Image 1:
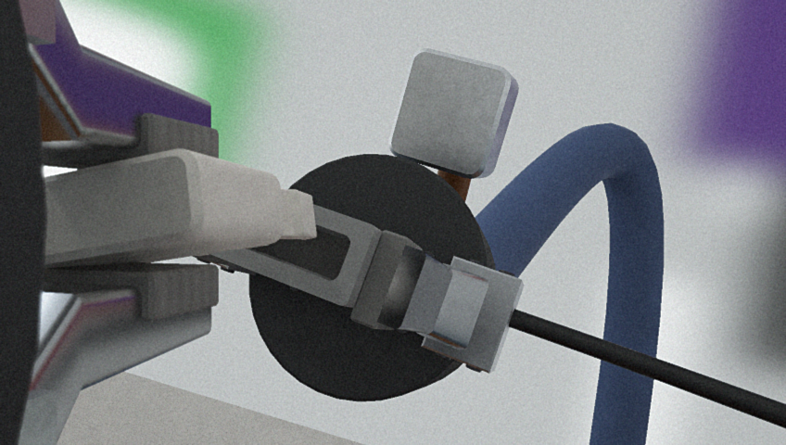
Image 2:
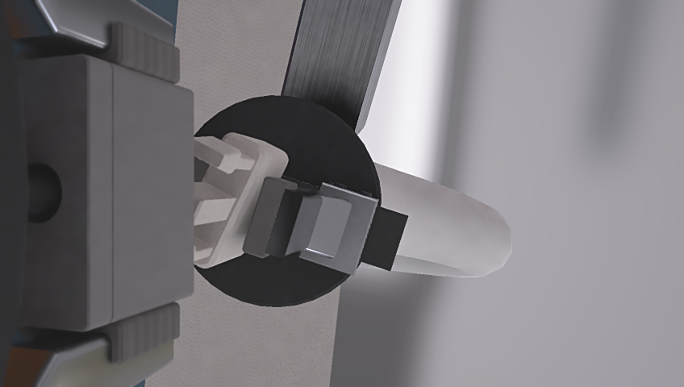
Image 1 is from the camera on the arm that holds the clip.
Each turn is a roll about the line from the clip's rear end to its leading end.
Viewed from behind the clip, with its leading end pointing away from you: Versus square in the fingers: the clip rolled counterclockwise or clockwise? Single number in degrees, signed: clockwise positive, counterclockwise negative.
-9
